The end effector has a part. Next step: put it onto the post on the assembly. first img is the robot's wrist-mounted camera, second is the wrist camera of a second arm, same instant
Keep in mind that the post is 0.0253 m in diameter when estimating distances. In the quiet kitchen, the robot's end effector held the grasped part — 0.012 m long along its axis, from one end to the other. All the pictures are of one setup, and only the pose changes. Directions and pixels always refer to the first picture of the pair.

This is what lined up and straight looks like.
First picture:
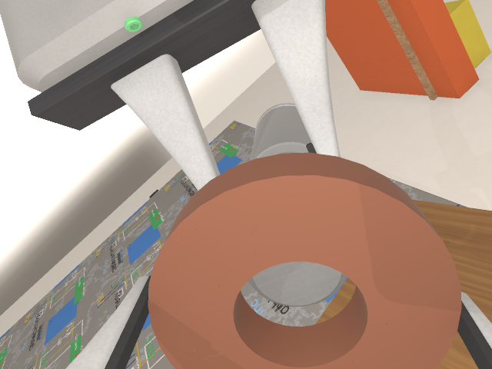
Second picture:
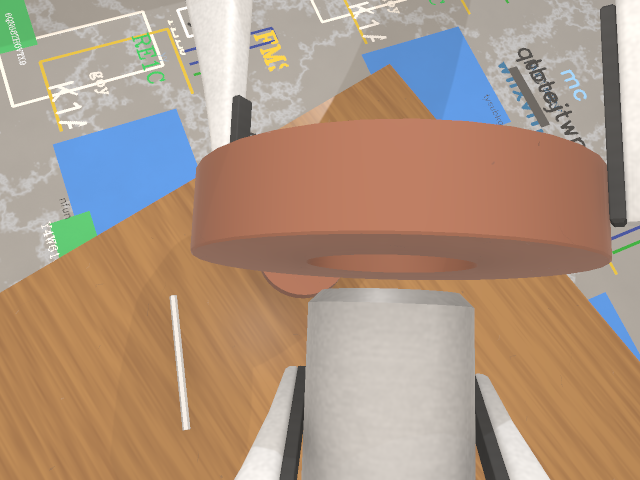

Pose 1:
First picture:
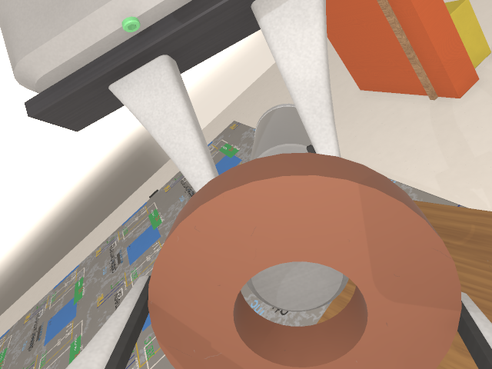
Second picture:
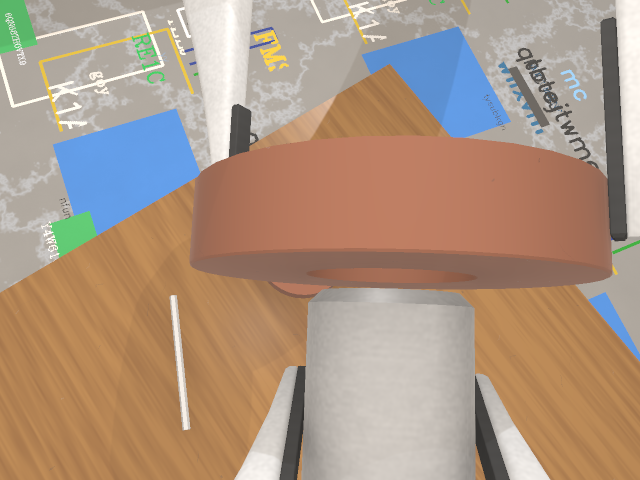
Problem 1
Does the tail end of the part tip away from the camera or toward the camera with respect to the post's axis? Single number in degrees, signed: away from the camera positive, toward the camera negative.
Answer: 0
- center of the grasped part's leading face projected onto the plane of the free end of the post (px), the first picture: (296, 274)
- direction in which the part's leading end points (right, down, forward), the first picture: [0.07, -0.39, 0.92]

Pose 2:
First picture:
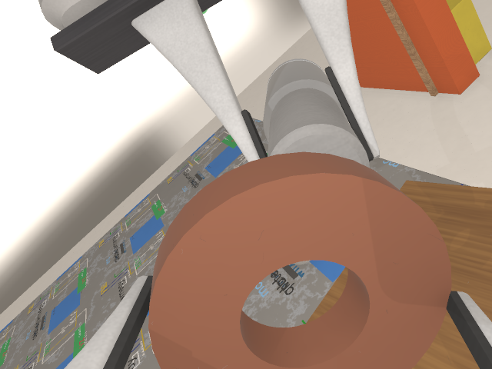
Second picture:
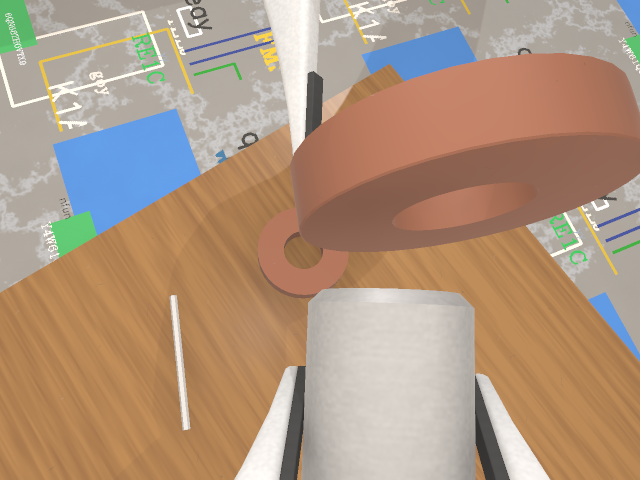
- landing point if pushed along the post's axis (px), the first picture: (289, 242)
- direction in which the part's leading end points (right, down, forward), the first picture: [-0.14, -0.38, 0.92]
